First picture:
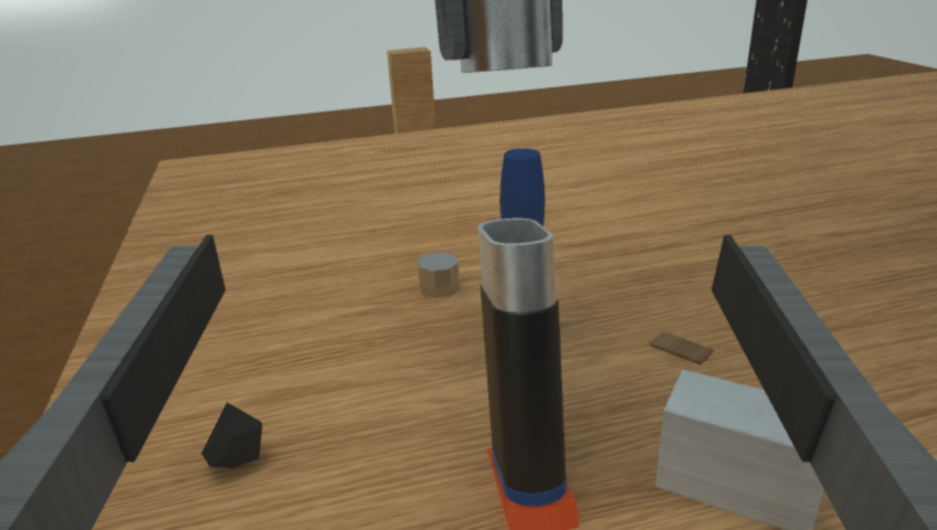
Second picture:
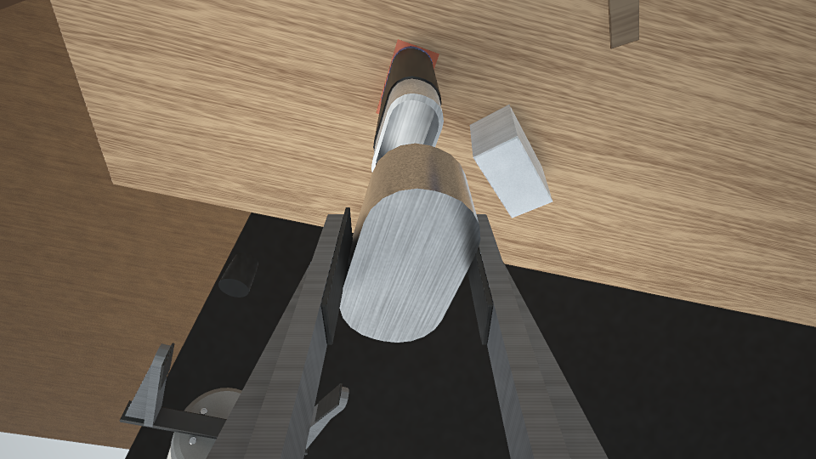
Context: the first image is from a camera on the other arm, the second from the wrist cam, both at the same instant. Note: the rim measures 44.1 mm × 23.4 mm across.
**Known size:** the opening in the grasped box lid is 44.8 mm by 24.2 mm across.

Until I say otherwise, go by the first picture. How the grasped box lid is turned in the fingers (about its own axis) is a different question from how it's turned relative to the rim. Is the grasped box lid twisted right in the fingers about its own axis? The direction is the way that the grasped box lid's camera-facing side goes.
No
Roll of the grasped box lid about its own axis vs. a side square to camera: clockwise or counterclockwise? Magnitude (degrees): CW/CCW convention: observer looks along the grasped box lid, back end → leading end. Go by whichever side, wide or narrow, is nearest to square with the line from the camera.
Counterclockwise, 12 degrees
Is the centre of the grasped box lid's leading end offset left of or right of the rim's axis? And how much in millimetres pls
Right, 0.1 mm
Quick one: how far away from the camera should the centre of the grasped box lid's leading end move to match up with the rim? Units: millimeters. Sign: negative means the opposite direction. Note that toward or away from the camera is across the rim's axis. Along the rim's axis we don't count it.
0.0
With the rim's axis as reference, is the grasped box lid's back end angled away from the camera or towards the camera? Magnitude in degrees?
0 degrees
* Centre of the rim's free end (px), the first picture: [513, 230]
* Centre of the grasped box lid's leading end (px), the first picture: [504, 69]
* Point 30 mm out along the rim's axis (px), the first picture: [509, 151]
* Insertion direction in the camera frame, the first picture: [0.08, 0.96, 0.28]
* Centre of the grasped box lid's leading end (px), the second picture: [406, 218]
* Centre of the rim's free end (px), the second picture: [406, 145]
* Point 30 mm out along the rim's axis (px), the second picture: [406, 176]
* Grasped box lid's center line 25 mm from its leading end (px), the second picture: [406, 270]
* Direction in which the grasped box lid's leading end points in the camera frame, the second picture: [0.00, -0.54, 0.84]
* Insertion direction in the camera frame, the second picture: [0.00, -0.54, 0.84]
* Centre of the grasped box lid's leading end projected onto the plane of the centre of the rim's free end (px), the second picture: [406, 146]
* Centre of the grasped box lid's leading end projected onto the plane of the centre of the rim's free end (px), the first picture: [514, 230]
